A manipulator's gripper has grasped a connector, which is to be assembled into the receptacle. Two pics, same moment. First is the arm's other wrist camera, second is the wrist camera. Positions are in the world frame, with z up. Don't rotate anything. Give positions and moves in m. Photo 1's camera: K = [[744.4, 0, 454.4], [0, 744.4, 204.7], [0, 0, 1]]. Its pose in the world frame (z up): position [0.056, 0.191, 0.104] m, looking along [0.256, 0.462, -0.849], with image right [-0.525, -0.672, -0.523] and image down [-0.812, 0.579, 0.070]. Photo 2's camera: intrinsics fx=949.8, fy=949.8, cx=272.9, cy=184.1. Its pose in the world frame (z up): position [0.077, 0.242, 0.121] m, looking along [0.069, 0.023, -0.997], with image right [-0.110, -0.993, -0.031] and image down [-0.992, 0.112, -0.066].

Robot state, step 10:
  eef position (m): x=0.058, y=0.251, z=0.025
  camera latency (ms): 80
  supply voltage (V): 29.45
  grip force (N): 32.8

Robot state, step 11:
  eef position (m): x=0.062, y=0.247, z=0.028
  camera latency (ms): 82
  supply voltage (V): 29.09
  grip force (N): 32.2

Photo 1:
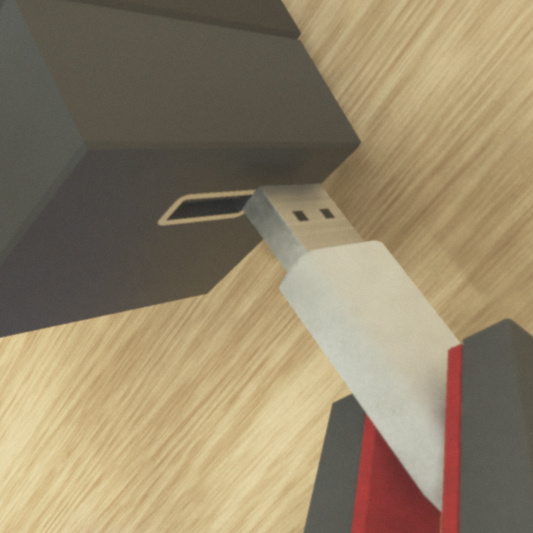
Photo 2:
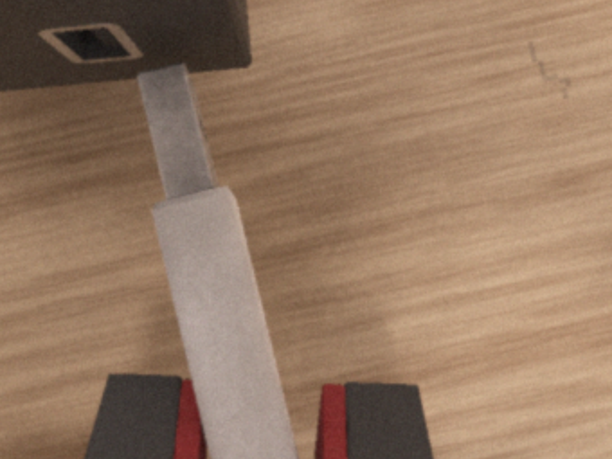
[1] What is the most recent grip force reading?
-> 32.2 N
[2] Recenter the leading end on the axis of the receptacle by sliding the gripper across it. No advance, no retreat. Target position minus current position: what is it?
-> x=0.000, y=0.005, z=0.007
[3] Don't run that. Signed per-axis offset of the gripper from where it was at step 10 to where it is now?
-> x=0.004, y=-0.004, z=0.003
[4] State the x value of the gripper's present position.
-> 0.062 m
